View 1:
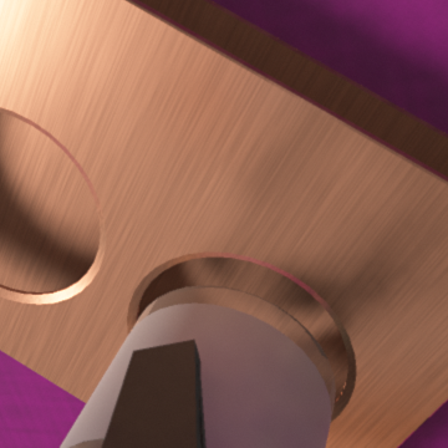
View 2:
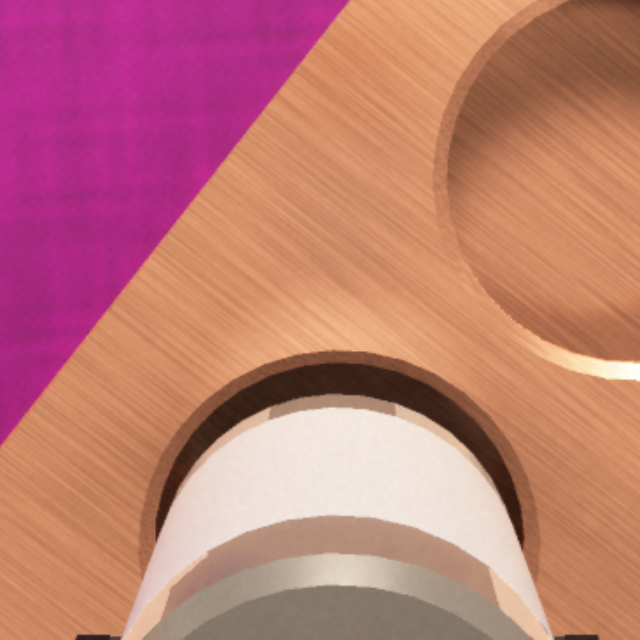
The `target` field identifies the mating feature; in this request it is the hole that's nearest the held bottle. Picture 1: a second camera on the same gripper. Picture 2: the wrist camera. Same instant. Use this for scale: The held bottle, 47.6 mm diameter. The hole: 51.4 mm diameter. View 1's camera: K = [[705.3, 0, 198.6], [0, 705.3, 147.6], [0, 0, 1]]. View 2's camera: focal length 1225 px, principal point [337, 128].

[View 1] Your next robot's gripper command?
It's lined up and straight, so push it straight in.
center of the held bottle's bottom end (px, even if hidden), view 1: [232, 366]
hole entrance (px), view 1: [236, 352]
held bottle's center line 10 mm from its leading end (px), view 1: [219, 398]
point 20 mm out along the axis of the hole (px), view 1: [209, 416]
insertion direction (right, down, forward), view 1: [0.32, -0.43, 0.84]
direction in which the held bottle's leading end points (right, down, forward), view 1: [0.32, -0.43, 0.84]
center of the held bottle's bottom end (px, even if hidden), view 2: [337, 564]
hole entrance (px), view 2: [339, 548]
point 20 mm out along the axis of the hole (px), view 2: [339, 615]
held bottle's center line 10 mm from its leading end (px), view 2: [337, 597]
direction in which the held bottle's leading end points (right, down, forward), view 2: [0.00, -0.07, 1.00]
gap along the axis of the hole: 4.5 mm
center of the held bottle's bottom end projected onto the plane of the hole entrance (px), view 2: [337, 550]
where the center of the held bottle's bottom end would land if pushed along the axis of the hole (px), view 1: [237, 352]
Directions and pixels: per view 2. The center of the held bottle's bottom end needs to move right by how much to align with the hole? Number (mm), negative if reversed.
0.2
